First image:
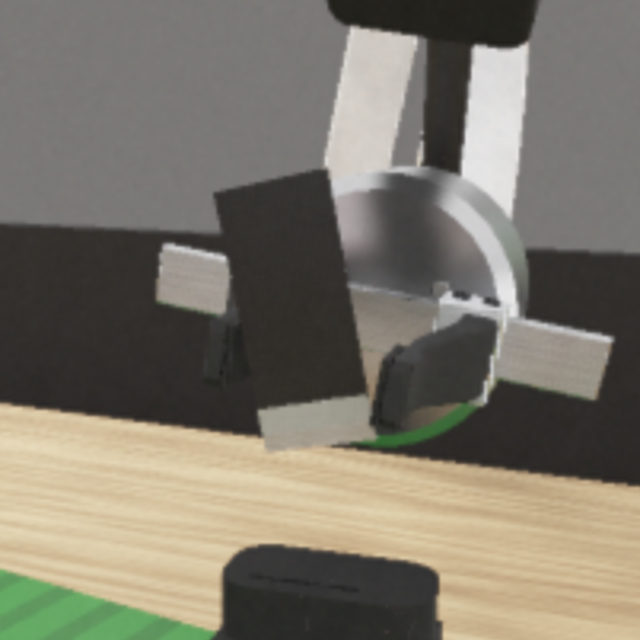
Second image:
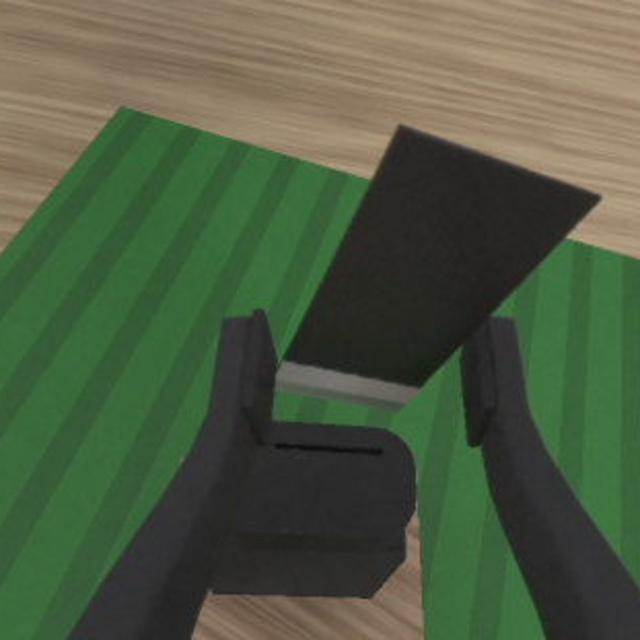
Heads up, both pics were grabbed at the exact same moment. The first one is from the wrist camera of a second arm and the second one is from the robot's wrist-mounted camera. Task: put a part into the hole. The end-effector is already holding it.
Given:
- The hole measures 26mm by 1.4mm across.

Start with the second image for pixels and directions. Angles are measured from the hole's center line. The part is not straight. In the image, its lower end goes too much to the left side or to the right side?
left
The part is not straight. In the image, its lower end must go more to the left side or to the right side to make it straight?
right
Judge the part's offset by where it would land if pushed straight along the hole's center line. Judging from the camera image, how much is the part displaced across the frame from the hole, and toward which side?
1.2 mm toward the left
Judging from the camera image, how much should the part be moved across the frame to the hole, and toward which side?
1.2 mm toward the right
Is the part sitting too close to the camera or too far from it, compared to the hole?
Too close
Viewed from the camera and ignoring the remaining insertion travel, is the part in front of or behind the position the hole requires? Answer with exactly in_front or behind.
in_front
